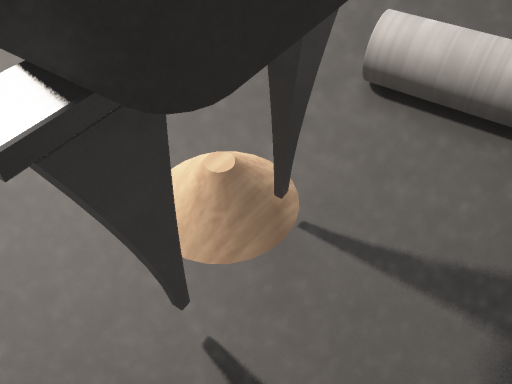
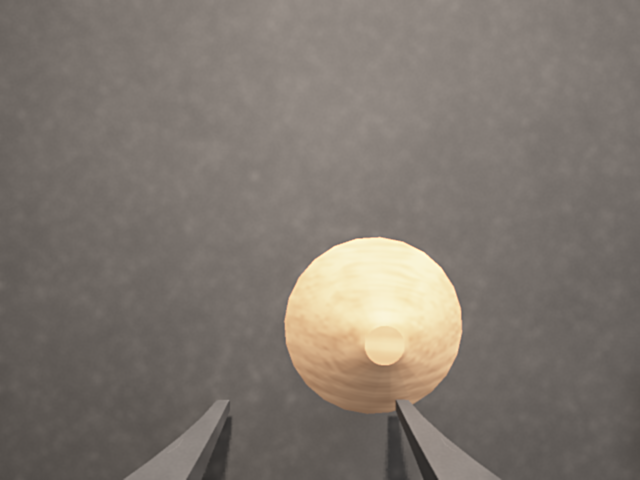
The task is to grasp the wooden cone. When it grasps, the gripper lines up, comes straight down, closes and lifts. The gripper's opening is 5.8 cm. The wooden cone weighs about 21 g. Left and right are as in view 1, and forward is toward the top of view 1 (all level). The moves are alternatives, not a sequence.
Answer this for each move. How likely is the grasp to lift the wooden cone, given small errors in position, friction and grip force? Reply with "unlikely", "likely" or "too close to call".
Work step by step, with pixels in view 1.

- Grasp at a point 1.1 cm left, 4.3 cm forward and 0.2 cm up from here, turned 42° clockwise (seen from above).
Open fingertips: (146, 174) and (277, 153)
Their height above the table: 1.4 cm
Way in: clear.
The fingers overlap it by 0.8 cm from their tips.
They meet a corner or a slope.
That's too steep for friction to hold.
Answer: unlikely

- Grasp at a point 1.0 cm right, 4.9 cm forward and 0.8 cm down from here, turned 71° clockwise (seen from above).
Open fingertips: (203, 158) and (324, 180)
Their height above the table: 0.4 cm
Way in: a finger hits the wooden cone at (201, 155).
Answer: unlikely
